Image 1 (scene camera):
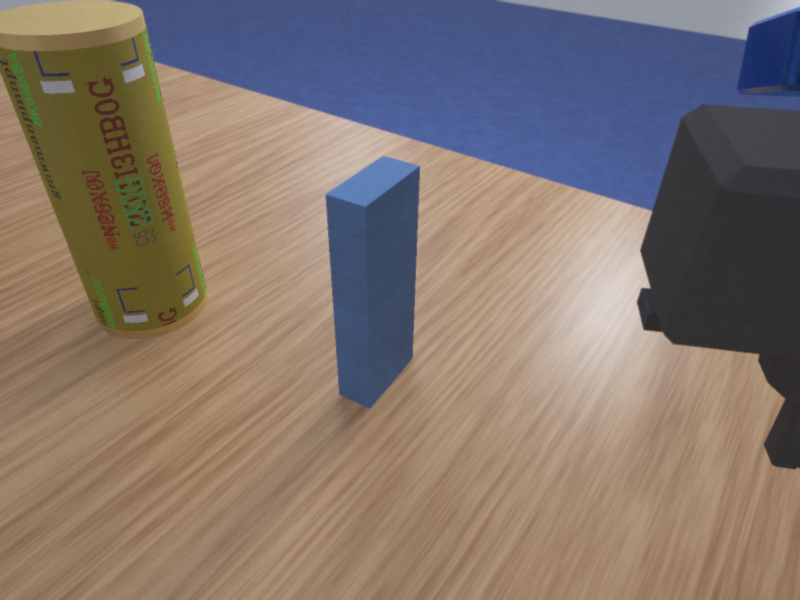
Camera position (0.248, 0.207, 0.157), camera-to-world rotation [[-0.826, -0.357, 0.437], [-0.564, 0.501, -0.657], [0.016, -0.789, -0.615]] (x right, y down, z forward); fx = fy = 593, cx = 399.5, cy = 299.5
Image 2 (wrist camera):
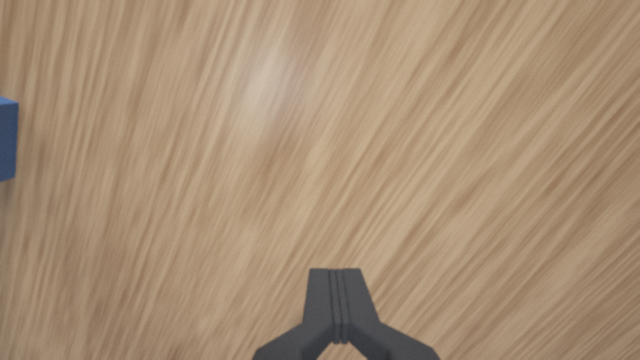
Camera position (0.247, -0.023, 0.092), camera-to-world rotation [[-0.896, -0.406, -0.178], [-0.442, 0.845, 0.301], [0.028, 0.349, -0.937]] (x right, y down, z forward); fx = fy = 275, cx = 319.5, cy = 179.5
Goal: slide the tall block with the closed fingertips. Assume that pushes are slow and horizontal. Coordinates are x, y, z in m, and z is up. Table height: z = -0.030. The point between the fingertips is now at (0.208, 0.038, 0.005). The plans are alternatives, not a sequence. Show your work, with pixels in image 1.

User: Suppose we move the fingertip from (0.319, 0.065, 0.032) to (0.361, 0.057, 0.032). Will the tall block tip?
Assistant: Center of mass: (376, 289)
Path: (456, 308) to (371, 256)
The push is 0.062 m up, and the edge of the base is 0.008 m past the center of mass.
Tipping takes table friction over about 0.1, and most tables have more.
Answer: Yes

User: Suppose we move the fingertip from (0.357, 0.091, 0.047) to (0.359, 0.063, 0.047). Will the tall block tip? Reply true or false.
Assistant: Center of mass: (376, 289)
Path: (317, 268) to (365, 230)
The push is 0.077 m up, and the edge of the base is 0.018 m past the center of mass.
Tipping takes table friction over about 0.2, and most tables have more.
Answer: true
